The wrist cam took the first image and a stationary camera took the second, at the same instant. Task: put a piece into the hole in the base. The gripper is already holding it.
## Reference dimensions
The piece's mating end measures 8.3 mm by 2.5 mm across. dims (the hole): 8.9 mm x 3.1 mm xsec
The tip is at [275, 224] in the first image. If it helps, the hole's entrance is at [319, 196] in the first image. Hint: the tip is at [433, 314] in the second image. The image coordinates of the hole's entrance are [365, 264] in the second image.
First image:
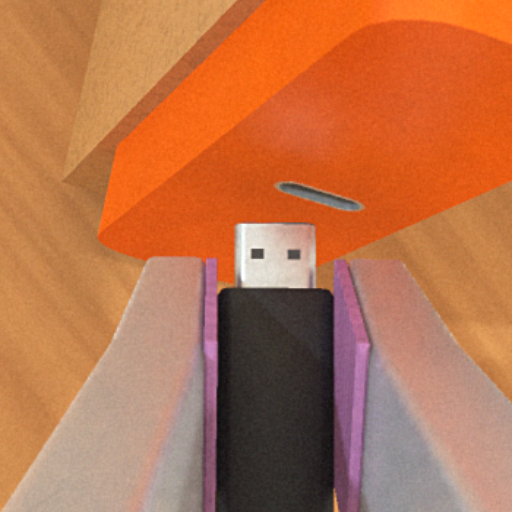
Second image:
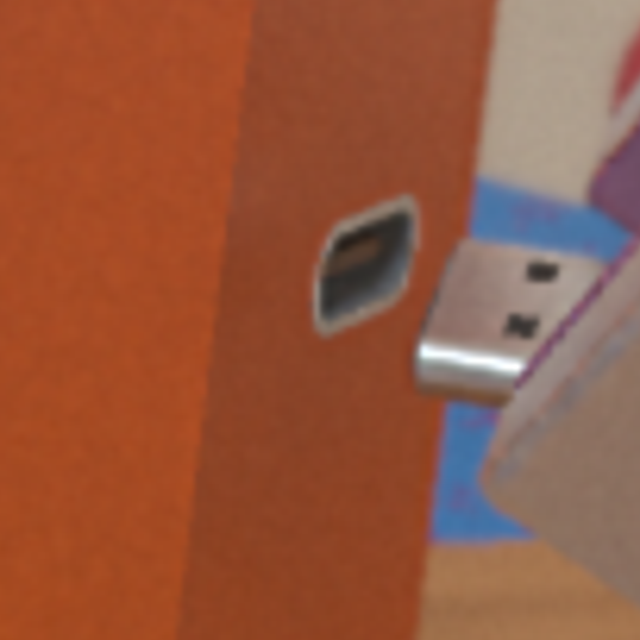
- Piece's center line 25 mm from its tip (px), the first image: [274, 472]
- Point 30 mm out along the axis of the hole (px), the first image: [267, 484]
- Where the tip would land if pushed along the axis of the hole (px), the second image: [321, 291]
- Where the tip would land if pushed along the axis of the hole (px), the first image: [282, 185]
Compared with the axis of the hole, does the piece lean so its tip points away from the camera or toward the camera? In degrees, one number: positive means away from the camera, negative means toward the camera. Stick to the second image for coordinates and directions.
-10
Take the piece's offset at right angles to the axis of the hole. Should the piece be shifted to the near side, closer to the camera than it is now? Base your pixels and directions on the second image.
No
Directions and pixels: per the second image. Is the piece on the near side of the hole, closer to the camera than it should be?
Yes
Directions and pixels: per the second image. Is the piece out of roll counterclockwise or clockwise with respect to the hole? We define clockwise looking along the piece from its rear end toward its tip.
Counterclockwise
